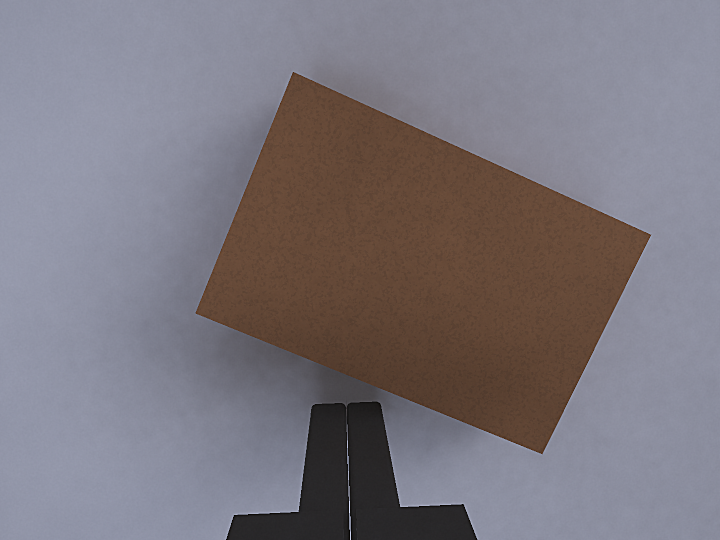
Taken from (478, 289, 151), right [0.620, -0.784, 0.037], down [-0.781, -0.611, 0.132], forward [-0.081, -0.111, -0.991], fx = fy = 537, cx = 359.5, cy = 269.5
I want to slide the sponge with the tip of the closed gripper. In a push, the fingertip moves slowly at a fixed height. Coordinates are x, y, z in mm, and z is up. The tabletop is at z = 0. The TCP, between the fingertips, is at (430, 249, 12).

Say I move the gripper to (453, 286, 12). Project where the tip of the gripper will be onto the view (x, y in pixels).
(287, 281)

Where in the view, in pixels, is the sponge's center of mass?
(416, 266)

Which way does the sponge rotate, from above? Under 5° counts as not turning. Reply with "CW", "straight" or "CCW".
CW

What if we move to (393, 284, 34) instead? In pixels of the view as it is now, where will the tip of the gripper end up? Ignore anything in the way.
(126, 507)

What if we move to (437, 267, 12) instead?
(308, 371)

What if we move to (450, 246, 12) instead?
(402, 380)

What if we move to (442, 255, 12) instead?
(355, 382)

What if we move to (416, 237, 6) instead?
(348, 484)
